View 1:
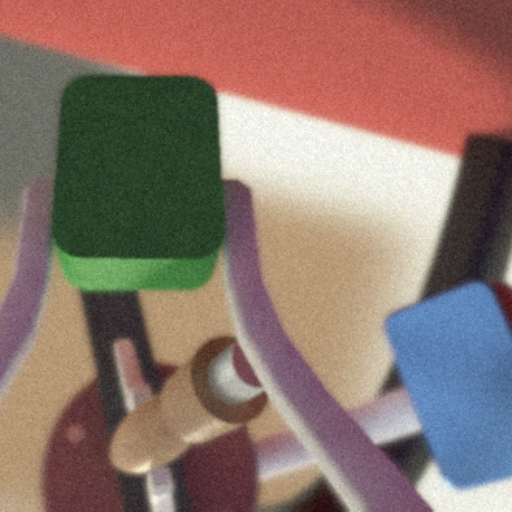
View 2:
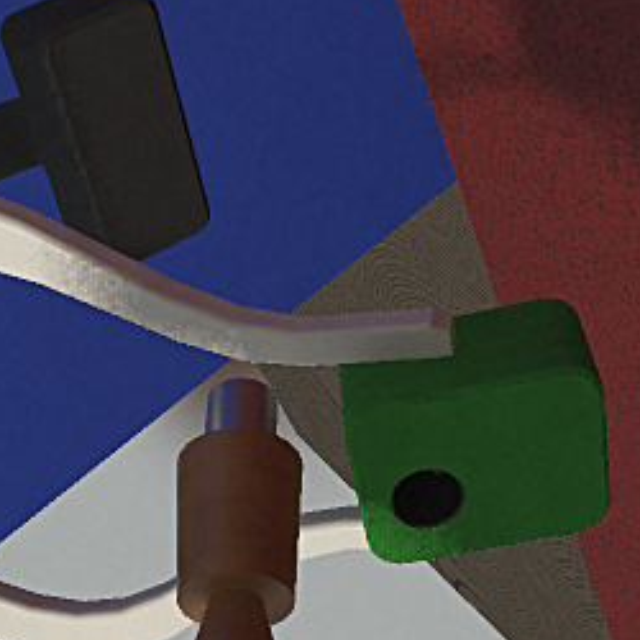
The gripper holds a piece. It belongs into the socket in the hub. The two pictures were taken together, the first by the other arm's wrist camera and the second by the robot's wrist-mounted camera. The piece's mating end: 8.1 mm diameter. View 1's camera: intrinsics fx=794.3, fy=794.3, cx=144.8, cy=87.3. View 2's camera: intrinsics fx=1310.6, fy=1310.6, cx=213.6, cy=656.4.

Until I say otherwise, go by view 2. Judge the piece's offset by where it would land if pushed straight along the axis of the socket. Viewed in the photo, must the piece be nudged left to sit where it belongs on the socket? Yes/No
No
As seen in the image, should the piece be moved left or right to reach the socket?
Right
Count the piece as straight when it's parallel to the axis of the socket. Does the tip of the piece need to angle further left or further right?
Further left
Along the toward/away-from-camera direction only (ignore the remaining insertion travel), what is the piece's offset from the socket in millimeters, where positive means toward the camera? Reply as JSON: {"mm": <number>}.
{"mm": 17.8}
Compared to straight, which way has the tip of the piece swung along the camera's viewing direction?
Toward the camera
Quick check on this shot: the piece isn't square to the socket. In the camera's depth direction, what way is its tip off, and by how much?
Toward the camera, 17°
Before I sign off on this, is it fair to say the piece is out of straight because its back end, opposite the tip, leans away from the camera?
Yes
